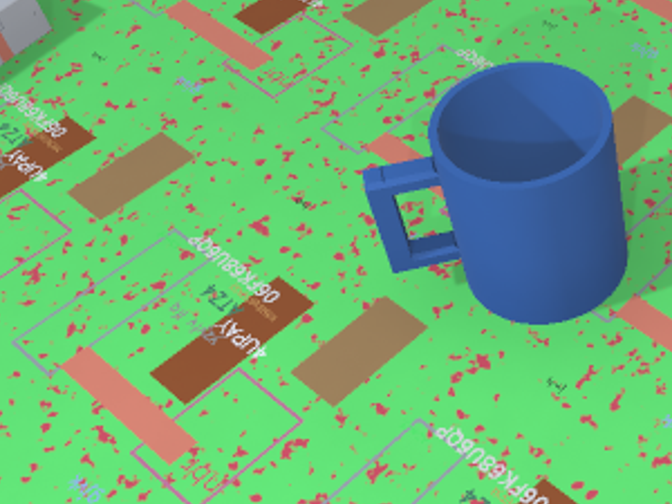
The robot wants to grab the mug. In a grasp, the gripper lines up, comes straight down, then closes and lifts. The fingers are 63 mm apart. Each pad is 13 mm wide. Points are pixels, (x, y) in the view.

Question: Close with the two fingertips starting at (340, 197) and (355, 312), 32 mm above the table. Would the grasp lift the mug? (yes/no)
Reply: no
